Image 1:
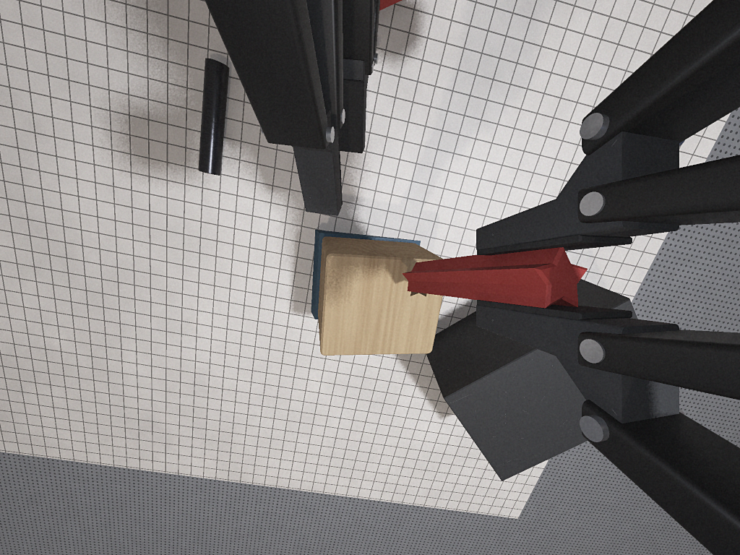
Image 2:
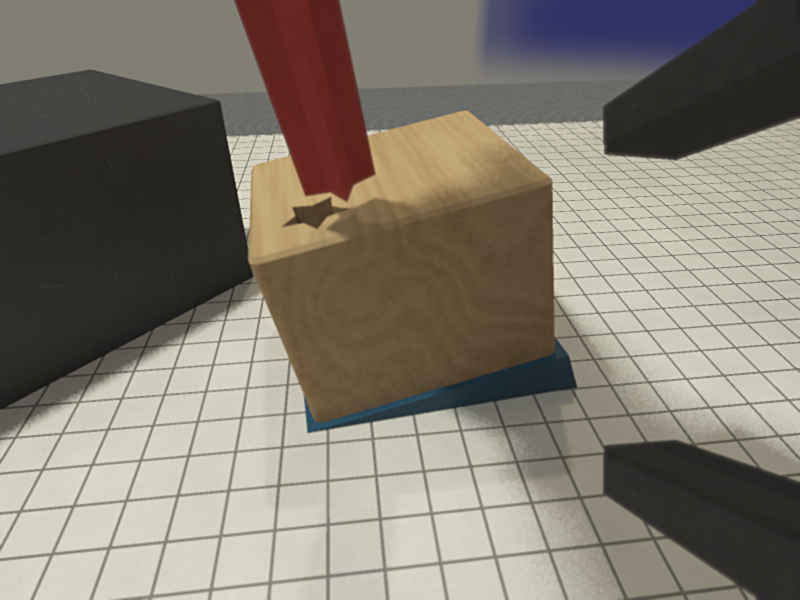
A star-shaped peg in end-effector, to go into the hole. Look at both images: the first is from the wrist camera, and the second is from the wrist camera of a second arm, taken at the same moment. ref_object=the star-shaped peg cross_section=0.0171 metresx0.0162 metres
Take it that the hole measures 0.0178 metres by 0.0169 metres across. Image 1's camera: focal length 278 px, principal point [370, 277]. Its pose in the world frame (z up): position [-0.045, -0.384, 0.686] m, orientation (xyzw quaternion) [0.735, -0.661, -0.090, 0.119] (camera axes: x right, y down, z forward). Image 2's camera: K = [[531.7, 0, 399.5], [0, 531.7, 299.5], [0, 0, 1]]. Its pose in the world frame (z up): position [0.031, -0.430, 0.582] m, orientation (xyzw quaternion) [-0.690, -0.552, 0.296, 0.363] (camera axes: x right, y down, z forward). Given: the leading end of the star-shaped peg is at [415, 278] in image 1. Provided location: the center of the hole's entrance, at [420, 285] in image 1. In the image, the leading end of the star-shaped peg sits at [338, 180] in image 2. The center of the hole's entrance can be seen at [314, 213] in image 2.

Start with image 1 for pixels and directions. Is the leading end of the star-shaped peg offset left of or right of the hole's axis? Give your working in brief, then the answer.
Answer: Tip at [415, 278], hole at [420, 285]
Gap along the axis ≈ 9.8 mm
Pushed straight in, it lands at [409, 273]
Its miss has a component of 11.2 px left
Scale that way ≈ 1.56 px/mm
Offset = 11.2 / 1.56 = 7.2 mm
Answer: left
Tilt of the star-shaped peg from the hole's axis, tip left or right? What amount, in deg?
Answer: left, 3°
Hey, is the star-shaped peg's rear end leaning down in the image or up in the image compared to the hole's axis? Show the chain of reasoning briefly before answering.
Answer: Tip at [415, 278]
50 mm back along its center line: [466, 278]
If it were straight, that would be at [459, 316]
The difference has a component of 35.4 px up in the image
At about 2.33 px/mm, that's 35.4 / 2.33 = 15.2 mm
Its rear end leans asin(15.2 / 50) = 18° that way, so its tip points down in the image
Answer: up
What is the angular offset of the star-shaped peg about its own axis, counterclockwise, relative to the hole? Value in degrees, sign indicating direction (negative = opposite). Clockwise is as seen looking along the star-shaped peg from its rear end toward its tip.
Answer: 2
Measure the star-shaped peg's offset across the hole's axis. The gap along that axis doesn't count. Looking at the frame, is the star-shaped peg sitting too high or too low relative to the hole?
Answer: Too high
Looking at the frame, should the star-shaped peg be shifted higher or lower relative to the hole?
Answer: Lower
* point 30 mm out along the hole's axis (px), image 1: [441, 304]
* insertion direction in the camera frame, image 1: [-0.20, -0.31, 0.93]
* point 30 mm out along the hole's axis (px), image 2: [277, 93]
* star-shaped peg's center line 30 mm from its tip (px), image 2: [304, 59]
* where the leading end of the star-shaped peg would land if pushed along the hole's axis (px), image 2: [348, 217]
